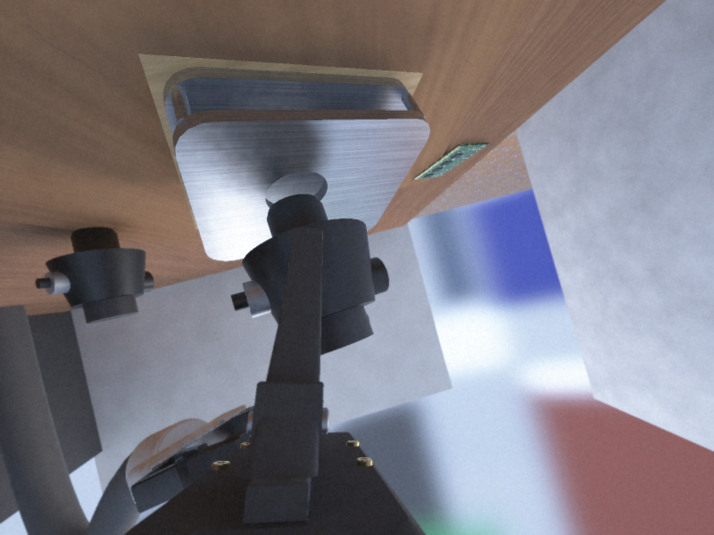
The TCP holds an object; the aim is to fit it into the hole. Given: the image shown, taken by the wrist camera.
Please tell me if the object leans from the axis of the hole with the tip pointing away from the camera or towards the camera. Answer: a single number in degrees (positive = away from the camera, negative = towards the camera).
-9
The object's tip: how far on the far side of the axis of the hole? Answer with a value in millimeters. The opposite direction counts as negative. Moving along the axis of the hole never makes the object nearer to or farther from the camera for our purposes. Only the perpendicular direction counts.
-1
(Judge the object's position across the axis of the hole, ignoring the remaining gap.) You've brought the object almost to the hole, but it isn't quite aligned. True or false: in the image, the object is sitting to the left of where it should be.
True
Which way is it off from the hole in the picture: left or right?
Left
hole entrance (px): (297, 194)
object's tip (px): (293, 207)
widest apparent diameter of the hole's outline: 64 px
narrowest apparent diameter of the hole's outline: 39 px
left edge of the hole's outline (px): (266, 204)
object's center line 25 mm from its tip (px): (309, 255)
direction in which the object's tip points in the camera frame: [-0.34, -0.92, 0.17]
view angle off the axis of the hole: 54°
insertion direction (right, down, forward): [-0.37, -0.87, 0.32]
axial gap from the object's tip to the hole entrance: 7 mm
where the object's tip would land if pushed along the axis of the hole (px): (289, 195)
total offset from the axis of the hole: 4 mm
